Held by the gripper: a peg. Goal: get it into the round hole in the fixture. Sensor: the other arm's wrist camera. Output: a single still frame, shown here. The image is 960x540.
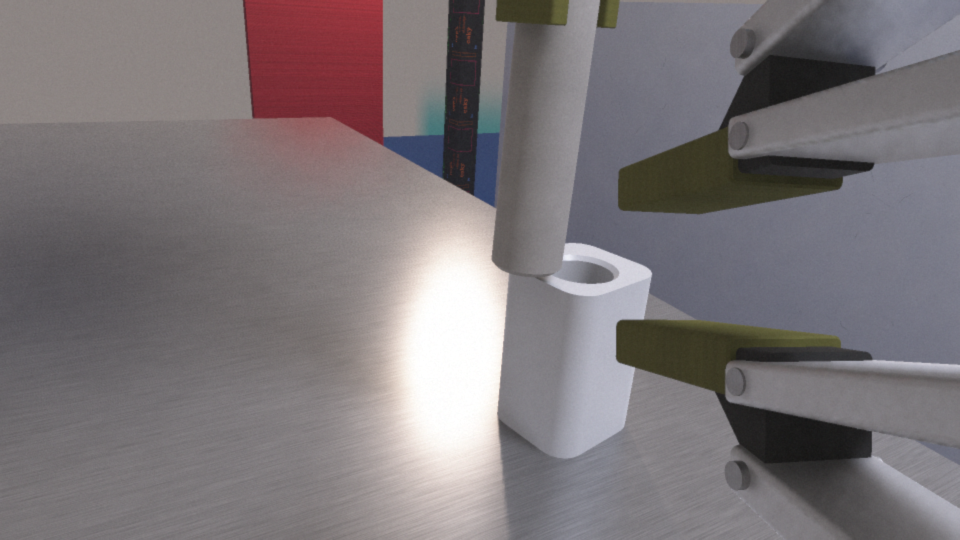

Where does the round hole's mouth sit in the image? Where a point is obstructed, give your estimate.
[580, 268]
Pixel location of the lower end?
[525, 266]
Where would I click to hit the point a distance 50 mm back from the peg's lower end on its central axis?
[540, 144]
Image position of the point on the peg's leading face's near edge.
[523, 276]
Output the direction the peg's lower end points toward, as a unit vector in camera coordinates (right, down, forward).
[-0.09, 0.94, 0.34]
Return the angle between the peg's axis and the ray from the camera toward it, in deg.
71 degrees
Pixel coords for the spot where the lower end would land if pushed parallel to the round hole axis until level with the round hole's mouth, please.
[524, 278]
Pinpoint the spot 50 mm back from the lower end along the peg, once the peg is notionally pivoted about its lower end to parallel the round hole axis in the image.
[537, 145]
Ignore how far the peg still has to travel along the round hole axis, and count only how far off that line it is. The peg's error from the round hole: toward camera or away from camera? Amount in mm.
Toward camera, 19 mm.
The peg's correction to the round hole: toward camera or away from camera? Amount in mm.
Away from camera, 19 mm.
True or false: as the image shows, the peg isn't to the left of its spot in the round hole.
False
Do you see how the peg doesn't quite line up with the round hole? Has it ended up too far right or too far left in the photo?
It's ended up too far left.
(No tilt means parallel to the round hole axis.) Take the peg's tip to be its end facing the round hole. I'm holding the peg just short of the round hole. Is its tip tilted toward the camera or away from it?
Toward the camera.
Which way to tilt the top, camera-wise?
Toward the camera.
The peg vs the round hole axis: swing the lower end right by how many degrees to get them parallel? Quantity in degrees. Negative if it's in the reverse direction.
1
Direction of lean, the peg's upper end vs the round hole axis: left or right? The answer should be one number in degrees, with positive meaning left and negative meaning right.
-1
